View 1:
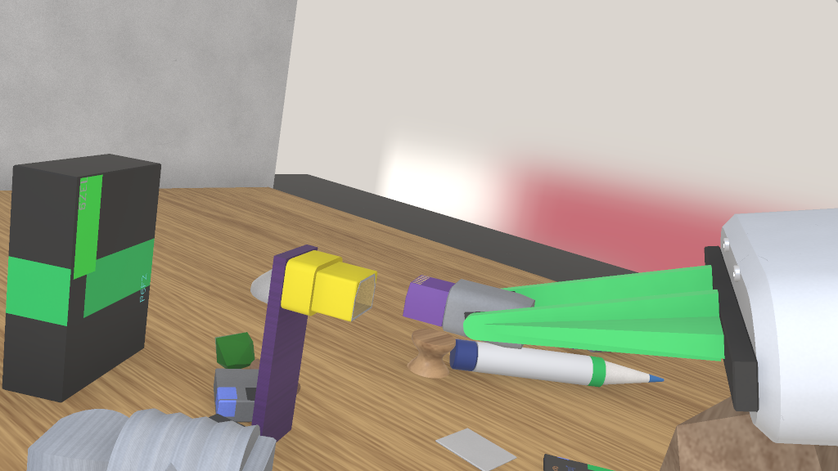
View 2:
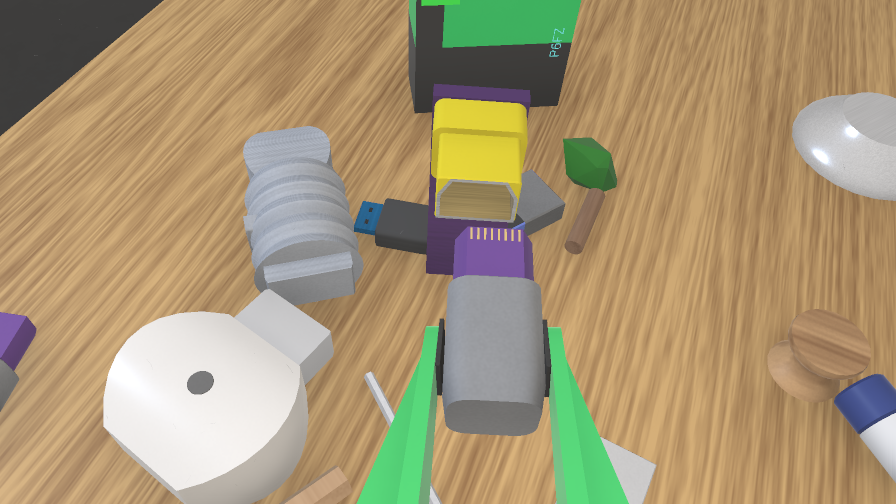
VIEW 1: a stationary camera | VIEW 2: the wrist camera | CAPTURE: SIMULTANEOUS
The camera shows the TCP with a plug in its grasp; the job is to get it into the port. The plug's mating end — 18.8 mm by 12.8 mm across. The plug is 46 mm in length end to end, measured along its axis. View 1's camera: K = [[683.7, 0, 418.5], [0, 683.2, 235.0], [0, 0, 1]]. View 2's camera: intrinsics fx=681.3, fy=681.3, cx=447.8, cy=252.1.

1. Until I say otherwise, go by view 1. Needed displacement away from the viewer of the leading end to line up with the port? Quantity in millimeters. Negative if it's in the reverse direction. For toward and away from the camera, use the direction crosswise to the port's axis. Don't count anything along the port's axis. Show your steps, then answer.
View 1: leading end at x=412, y=294, port at x=364, y=295
View 2: leading end at x=493, y=244, port at x=476, y=201
Let g be the gap along the axis, d the offset away from view 1's camera, and s the offset downward in view 1
s ≈ -5.5 mm
In view 1 it looks 17.8 mm out along the axis: 0.95 g + 0.32 d = 17.8
In view 2 it looks 4.2 mm across the axis (right is positive): 0.93 d - 0.37 s = 4.2
Solving: g = 18.0 mm, d = 2.3 mm
Final answer: -2.3
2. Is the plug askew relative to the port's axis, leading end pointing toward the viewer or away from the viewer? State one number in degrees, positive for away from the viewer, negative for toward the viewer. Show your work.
Leading end at x=412, y=294
20 mm back along its center line: x=462, y=306
If it were straight, that would be at x=462, y=306
The difference has a component of 0.0 px toward the viewer
At about 0.48 px/mm, that's 0.0 / 0.48 = 0.0 mm
Its back end leans asin(0.0 / 20) = 0° that way
Final answer: 0
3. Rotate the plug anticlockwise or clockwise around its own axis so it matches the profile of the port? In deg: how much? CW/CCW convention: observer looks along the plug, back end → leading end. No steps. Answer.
clockwise, 1 deg
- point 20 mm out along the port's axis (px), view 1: x=412, y=308
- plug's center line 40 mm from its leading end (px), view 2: x=492, y=393
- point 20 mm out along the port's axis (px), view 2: x=475, y=260
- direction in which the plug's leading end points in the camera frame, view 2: [0.04, -0.79, 0.62]
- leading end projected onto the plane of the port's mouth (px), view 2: x=493, y=190
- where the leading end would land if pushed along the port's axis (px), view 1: x=370, y=282
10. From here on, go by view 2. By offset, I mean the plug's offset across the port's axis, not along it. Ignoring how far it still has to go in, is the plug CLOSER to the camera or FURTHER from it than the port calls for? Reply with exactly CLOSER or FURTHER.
CLOSER
